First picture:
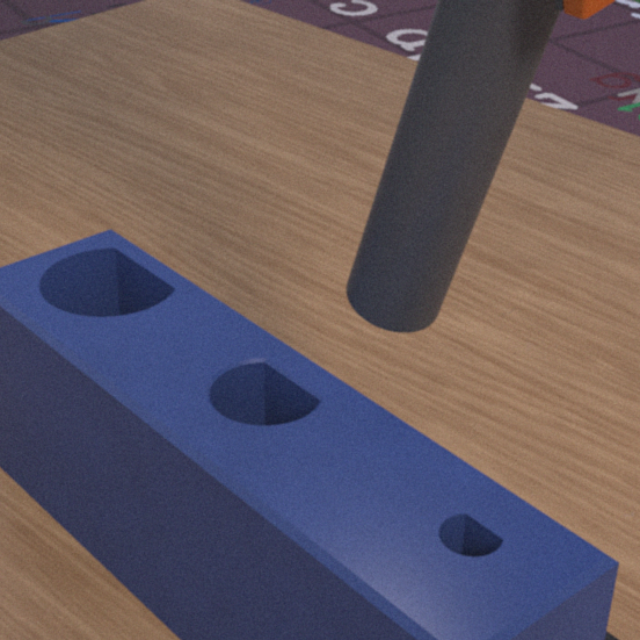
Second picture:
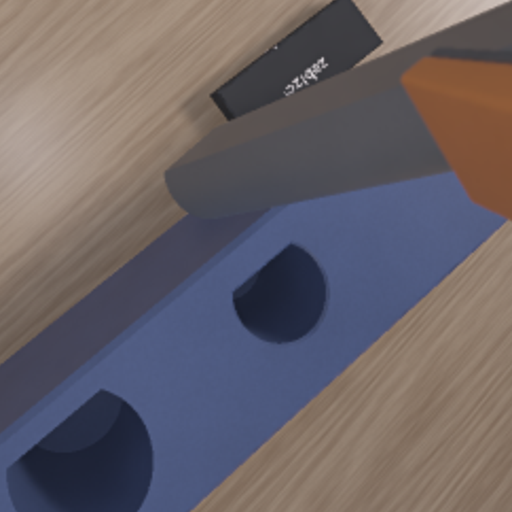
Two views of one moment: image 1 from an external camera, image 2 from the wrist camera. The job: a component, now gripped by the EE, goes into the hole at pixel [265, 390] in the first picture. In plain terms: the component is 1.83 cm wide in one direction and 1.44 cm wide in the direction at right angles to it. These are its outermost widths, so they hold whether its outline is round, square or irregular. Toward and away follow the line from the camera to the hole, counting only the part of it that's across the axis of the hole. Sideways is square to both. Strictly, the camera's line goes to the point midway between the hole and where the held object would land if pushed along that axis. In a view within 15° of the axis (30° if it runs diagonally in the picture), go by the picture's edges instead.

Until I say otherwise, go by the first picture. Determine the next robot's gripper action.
Tilt the component's rear end 12° left and 13° away from the camera, pivoting on its tip. Move the component 23.1 mm left and 19.7 mm towards the camera. Then guide it straight in.
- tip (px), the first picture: [393, 297]
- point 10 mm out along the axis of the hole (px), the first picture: [264, 343]
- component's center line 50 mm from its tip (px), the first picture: [471, 80]
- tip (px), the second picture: [205, 170]
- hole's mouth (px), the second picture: [280, 292]
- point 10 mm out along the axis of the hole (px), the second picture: [299, 303]
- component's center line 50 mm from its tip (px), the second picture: [385, 112]
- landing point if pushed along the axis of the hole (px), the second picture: [195, 169]
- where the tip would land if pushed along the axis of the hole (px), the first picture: [391, 334]

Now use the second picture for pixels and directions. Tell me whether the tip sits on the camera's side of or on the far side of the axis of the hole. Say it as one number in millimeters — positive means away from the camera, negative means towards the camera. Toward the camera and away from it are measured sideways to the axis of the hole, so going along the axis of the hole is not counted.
-25.1

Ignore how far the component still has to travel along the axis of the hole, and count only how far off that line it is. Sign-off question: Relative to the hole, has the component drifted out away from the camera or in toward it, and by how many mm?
In toward the camera, 25.1 mm
